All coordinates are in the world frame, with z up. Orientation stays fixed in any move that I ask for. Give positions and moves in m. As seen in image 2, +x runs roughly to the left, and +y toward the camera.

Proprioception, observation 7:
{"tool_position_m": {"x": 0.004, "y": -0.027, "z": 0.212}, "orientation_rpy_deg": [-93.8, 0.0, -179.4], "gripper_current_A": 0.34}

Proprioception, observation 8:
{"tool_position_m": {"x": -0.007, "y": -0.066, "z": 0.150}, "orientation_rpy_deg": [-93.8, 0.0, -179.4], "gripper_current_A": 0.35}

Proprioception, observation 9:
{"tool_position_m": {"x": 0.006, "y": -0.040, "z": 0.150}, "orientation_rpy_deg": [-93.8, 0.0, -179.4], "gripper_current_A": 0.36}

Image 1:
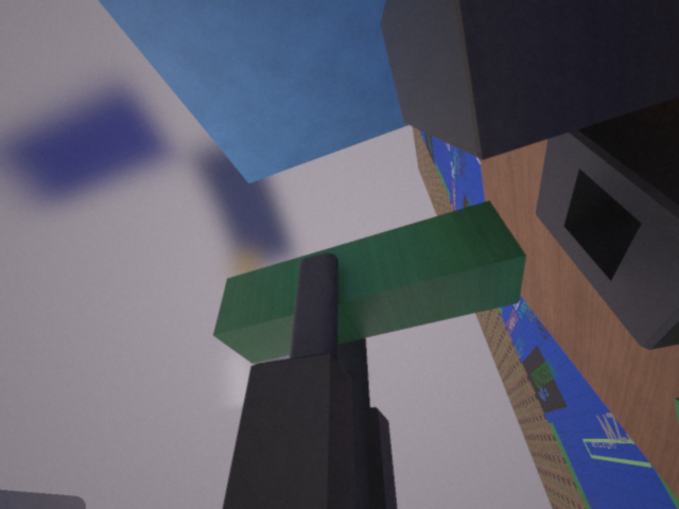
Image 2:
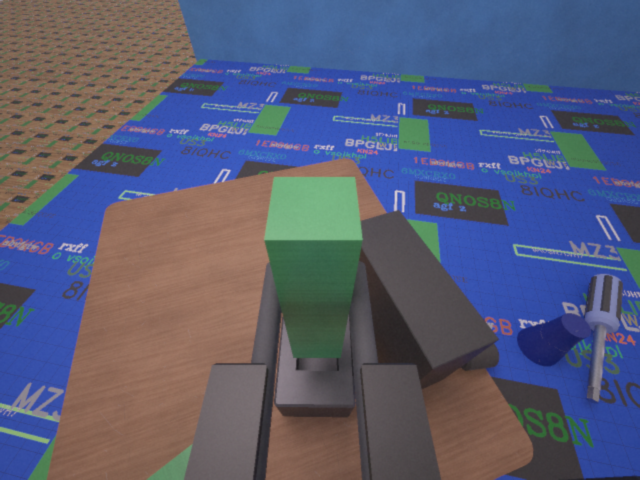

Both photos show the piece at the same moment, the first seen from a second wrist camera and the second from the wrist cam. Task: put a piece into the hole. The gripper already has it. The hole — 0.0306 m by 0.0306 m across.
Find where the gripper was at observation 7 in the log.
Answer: {"x": 0.004, "y": -0.027, "z": 0.212}
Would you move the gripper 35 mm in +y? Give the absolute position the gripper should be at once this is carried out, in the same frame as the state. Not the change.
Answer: {"x": 0.006, "y": -0.005, "z": 0.150}
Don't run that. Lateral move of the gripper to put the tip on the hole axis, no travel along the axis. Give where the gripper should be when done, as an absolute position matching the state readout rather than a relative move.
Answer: {"x": 0.006, "y": -0.041, "z": 0.150}
